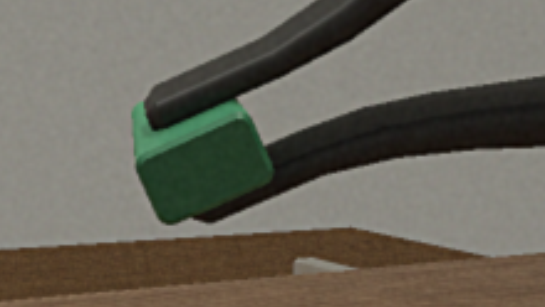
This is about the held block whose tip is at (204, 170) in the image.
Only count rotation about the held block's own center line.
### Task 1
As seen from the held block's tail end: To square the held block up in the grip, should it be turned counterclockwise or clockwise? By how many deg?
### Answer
0.0°
